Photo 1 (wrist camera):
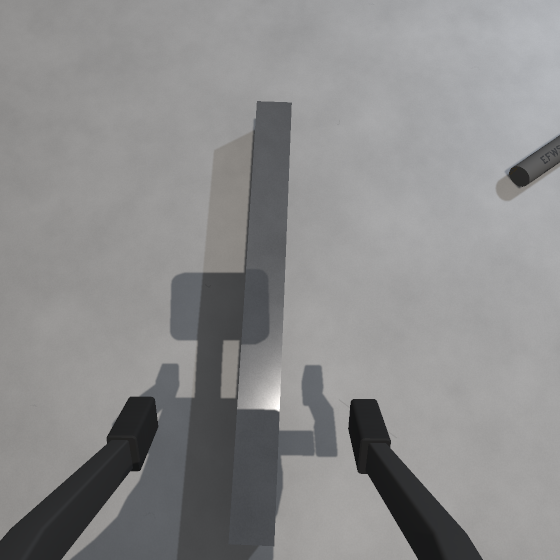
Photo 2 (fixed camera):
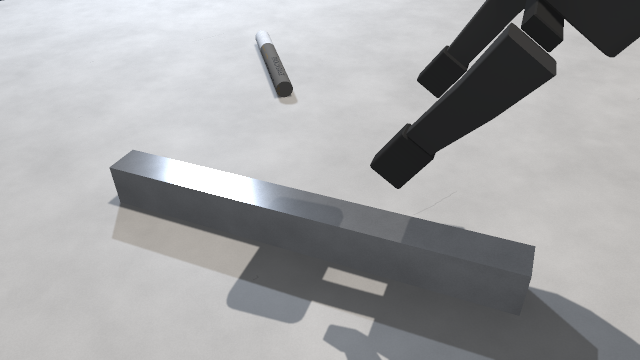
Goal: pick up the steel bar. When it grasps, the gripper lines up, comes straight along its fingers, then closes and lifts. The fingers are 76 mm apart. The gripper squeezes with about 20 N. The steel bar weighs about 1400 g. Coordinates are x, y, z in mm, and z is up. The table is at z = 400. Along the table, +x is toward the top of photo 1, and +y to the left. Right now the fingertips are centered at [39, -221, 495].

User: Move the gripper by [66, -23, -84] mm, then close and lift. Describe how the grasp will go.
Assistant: It's held firmly, and lifts cleanly.

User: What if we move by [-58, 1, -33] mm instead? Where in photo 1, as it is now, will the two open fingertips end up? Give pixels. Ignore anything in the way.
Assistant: [166, 543] and [338, 545]

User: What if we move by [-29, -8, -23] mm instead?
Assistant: [187, 477] and [362, 479]
